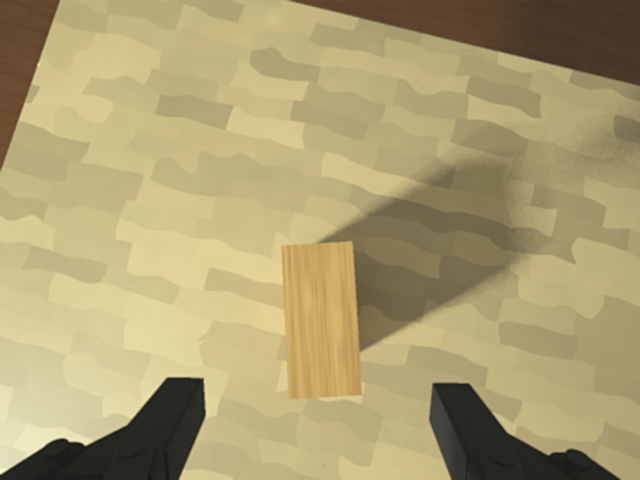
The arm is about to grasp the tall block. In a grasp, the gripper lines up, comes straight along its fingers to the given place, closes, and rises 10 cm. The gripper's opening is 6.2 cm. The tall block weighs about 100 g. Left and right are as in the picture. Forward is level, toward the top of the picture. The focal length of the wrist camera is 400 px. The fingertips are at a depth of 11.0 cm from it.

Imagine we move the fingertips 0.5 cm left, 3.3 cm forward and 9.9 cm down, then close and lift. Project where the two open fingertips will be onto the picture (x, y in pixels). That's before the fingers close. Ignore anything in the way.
(250, 277) and (367, 280)

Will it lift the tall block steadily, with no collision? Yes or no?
Yes
